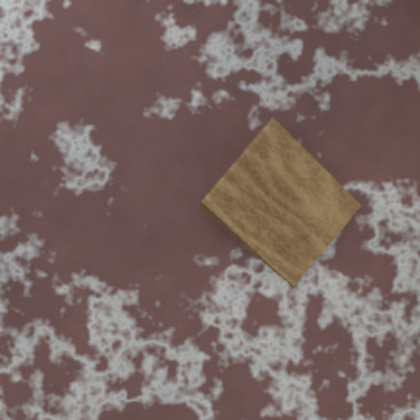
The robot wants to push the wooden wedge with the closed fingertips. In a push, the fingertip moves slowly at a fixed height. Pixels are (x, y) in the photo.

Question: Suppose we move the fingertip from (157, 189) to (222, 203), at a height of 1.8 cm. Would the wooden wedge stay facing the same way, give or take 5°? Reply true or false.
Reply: false

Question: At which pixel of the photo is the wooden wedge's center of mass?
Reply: (269, 194)

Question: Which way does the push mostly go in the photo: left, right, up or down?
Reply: right
